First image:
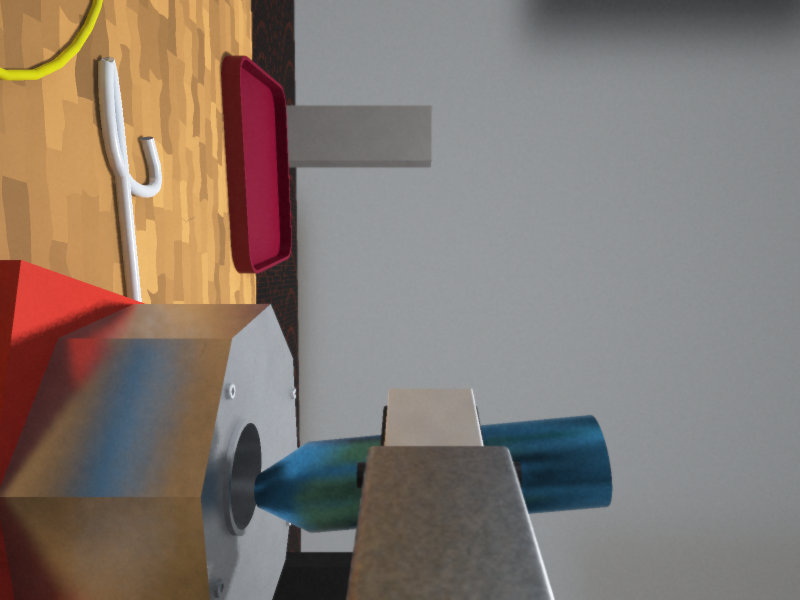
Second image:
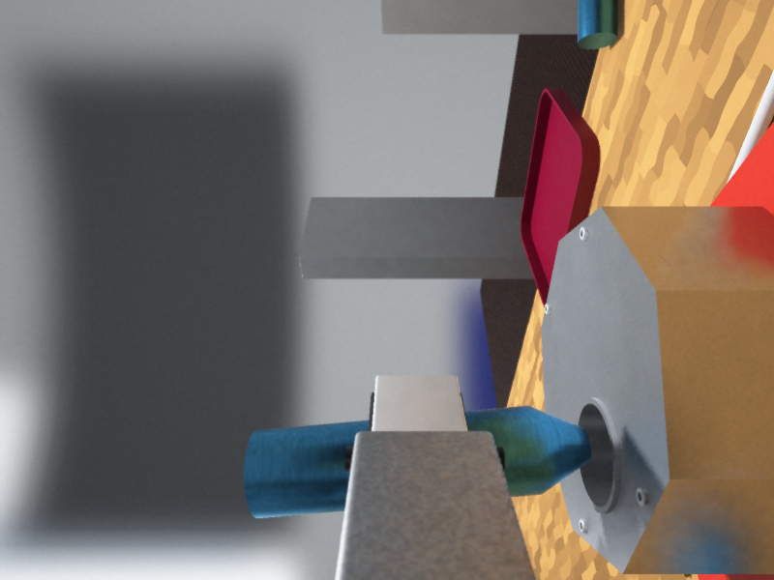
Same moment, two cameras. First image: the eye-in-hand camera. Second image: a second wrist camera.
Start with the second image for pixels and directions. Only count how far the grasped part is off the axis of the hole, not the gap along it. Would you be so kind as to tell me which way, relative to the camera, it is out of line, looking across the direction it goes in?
Toward the camera

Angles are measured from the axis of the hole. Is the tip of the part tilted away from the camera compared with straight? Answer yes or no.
no

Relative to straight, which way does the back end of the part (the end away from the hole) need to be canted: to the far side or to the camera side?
Camera side

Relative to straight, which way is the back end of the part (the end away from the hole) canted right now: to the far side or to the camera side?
Far side

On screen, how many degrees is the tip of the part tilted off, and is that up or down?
4.8°, up

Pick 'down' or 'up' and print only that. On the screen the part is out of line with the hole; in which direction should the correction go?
down

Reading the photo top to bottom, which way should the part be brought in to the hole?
Toward the bottom

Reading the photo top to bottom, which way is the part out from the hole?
Toward the top
